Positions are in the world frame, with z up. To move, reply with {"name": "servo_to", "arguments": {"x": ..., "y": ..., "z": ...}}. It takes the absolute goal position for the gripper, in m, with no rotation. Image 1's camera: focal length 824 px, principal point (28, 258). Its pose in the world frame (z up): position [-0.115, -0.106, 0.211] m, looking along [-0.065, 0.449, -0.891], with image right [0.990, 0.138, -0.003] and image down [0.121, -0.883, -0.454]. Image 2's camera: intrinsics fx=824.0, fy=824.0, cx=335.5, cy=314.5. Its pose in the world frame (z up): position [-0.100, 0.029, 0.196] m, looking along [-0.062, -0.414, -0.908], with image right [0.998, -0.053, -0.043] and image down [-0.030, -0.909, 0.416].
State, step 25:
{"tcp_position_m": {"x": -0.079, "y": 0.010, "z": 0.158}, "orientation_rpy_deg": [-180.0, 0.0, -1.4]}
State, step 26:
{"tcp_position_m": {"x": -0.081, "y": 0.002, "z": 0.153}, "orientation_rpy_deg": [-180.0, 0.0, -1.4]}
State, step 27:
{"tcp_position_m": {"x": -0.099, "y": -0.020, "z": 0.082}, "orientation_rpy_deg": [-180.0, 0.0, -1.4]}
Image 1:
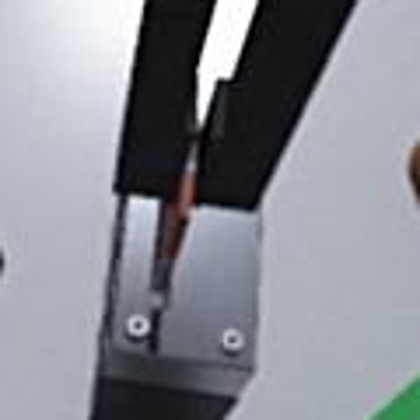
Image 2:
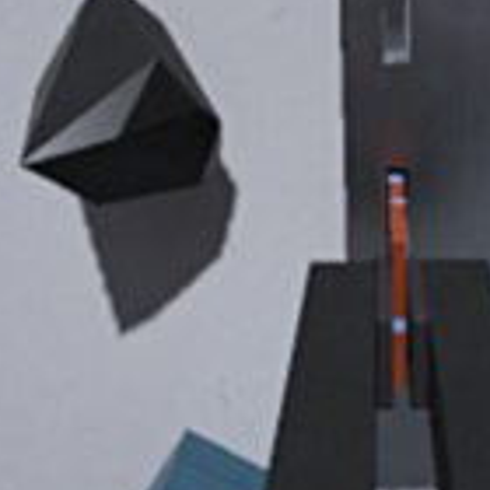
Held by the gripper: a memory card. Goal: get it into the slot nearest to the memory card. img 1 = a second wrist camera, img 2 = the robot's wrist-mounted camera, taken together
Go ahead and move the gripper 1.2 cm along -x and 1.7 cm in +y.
{"name": "servo_to", "arguments": {"x": -0.111, "y": -0.003, "z": 0.082}}
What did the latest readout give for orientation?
[-180.0, 0.0, -1.4]
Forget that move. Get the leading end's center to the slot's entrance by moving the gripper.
{"name": "servo_to", "arguments": {"x": -0.099, "y": -0.020, "z": 0.079}}
